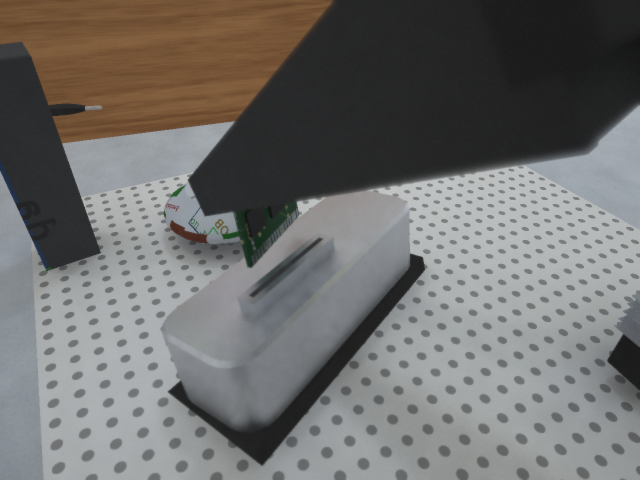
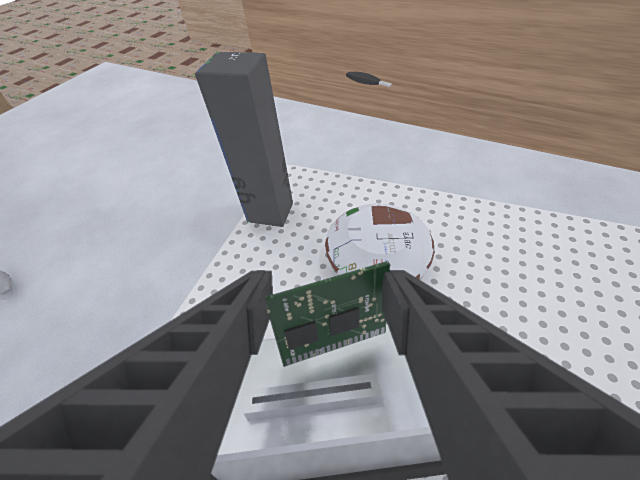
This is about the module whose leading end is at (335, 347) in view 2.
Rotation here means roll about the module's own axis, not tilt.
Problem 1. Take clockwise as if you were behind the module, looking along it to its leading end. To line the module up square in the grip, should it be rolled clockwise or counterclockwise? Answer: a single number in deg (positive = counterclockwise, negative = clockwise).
-19
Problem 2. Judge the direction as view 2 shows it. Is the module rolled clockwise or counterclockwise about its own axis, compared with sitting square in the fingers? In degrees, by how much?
19 degrees counterclockwise
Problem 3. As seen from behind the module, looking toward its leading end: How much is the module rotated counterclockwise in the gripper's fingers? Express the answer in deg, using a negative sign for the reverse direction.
19
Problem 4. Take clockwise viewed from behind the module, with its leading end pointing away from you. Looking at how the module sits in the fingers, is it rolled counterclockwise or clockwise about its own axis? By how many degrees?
19 degrees counterclockwise
